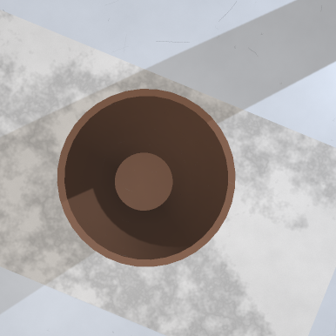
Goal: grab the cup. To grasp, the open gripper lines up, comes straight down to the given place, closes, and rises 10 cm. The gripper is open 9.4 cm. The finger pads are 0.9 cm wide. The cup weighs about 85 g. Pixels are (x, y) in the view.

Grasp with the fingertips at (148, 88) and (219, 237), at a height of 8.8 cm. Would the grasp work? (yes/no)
yes
